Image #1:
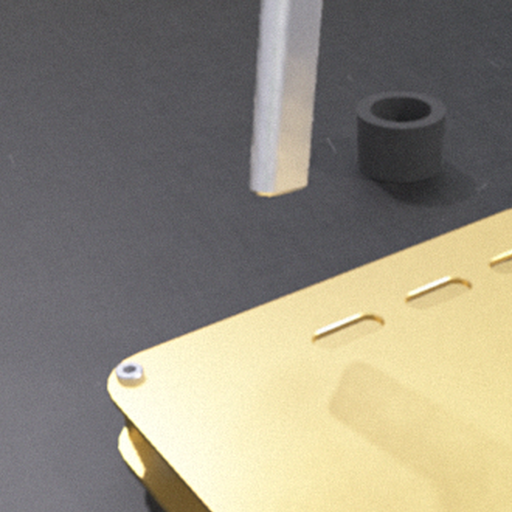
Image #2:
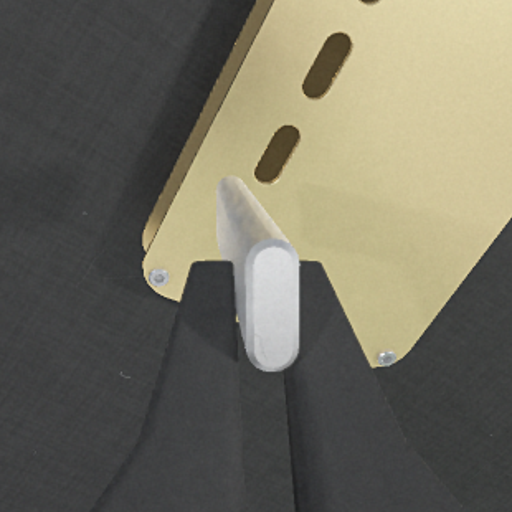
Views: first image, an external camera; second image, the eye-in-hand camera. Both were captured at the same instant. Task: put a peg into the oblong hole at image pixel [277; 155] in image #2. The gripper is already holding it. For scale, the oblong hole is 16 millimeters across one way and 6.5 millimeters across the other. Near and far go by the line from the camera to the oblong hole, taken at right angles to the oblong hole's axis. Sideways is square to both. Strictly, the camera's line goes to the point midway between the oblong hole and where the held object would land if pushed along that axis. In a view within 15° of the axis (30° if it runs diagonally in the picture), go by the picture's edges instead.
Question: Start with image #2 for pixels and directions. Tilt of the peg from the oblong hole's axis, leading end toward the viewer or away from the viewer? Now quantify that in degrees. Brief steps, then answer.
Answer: If it were straight, the peg would be seen about 29° from end-on
It's seen about 11° from end-on
Its back end leans 29 - 11 = 18° toward the viewer, so its leading end points away from the viewer
=> away, 18°

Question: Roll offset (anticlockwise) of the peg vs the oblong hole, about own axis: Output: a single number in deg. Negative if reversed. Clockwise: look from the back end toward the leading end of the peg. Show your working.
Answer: Across its leading end, its midline runs from [220, 213] to [241, 213]
Matched to the oblong hole, that would run from [221, 209] to [240, 218]
So it's rolled about 26° anticlockwise
=> 26

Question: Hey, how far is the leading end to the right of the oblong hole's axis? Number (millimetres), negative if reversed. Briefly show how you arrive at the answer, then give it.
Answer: Leading end at [230, 213], oblong hole at [277, 155]
Gap along the axis ≈ 27.8 mm
Pushed straight in, it lands at [216, 159]
Its miss has a component of 58.3 px to the left
Scale that way ≈ 4.24 px/mm
Offset = 58.3 / 4.24 = 13.7 mm
=> -13.7
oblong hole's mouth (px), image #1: [348, 330]
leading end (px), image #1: [278, 190]
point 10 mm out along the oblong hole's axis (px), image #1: [348, 288]
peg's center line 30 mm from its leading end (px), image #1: [290, 23]
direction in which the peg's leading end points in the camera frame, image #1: [-0.11, 0.93, 0.34]
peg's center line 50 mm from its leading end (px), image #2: [260, 279]
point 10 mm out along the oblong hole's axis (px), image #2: [285, 173]
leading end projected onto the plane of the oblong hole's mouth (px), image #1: [285, 312]

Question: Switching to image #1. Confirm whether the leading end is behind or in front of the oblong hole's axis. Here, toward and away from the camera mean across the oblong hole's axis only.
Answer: behind

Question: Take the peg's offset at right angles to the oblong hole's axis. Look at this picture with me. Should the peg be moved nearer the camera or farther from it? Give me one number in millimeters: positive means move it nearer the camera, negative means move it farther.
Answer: +7.2 mm
